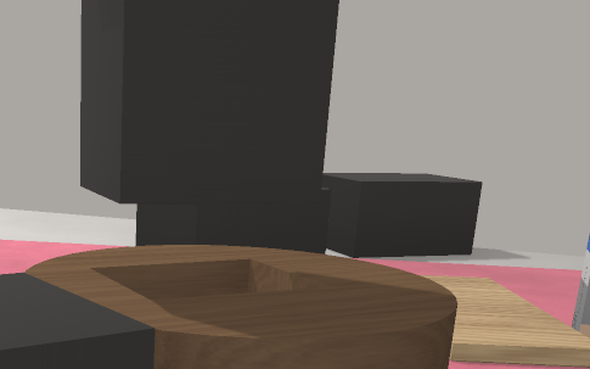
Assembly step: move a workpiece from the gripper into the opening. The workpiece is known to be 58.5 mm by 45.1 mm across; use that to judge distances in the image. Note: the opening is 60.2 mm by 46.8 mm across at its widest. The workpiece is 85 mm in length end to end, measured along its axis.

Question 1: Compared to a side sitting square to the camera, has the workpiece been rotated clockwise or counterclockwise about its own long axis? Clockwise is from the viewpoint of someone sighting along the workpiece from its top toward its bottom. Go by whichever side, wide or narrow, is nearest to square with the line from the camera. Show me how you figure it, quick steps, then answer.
Across its bottom, its midline runs from (98, 194) to (283, 193)
Square to the camera, that would run from (95, 190) to (294, 197)
So it's rolled about 21° counterclockwise
=> counterclockwise

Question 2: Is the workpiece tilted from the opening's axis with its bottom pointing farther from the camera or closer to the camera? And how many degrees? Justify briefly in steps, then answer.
If it were straight, the workpiece would be seen about 84° from end-on
It's seen about 84° from end-on
Its top leans 84 - 84 = 0°
=> 0°

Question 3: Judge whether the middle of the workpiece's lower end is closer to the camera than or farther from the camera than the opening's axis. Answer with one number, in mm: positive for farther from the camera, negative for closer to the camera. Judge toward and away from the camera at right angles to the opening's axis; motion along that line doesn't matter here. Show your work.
Bottom at (194, 194), opening at (206, 277)
Gap along the axis ≈ 25.9 mm
Pushed straight in, it lands at (190, 280)
Its miss has a component of 4.3 px closer to the camera
Scale that way ≈ 0.66 px/mm
Offset = 4.3 / 0.66 = 6.5 mm
=> -6.5

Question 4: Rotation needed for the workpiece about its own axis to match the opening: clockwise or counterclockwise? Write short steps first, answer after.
Across its bottom, its midline runs from (98, 194) to (283, 193)
Matched to the opening, that would run from (102, 195) to (277, 192)
So it's rolled about 7° clockwise
=> counterclockwise

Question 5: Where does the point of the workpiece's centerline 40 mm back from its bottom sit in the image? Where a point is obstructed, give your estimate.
(201, 49)

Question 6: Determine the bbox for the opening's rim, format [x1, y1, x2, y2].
[89, 258, 331, 300]

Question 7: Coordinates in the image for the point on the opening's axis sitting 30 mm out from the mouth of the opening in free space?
(212, 178)

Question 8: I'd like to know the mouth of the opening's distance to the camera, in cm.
26.0 cm

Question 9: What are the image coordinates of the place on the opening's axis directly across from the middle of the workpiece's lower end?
(211, 192)

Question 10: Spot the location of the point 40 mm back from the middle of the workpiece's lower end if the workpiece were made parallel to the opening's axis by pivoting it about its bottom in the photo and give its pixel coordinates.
(201, 49)
